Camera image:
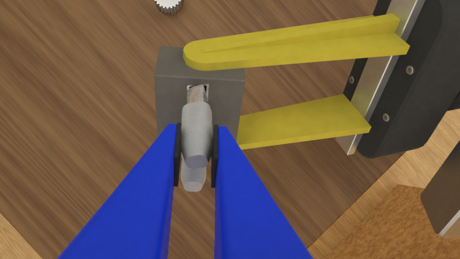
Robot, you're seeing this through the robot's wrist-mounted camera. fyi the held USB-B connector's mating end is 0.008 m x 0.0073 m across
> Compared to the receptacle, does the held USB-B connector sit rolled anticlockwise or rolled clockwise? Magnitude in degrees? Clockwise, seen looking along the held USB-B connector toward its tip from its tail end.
16.6° anticlockwise
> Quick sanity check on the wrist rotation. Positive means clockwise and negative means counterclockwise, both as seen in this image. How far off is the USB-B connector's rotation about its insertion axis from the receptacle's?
-16.6°
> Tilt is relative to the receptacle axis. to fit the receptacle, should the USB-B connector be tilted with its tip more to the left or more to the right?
right
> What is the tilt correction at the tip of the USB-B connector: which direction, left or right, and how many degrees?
Right, 1.8°
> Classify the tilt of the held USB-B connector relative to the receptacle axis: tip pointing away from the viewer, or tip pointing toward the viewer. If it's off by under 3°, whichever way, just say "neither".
neither
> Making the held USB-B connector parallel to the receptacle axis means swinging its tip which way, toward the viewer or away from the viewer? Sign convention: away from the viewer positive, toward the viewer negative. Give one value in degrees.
+0.6
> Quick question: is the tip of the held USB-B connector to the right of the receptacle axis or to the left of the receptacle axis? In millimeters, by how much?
0.2 mm left
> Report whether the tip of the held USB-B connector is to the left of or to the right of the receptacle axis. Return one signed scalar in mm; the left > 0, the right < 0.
+0.2
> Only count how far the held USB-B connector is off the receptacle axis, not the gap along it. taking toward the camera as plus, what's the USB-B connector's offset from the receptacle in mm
+2.7 mm
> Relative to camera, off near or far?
Near
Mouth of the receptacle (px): [197, 92]
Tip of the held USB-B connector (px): [197, 92]
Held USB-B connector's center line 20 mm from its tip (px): [197, 124]
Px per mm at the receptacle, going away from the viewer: 1.8
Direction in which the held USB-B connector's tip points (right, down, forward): [-0.06, -0.70, 0.71]
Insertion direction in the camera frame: [-0.03, -0.69, 0.72]
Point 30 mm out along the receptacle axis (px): [194, 140]
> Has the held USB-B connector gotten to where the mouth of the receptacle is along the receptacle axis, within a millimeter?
No
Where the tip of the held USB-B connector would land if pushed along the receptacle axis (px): [197, 87]
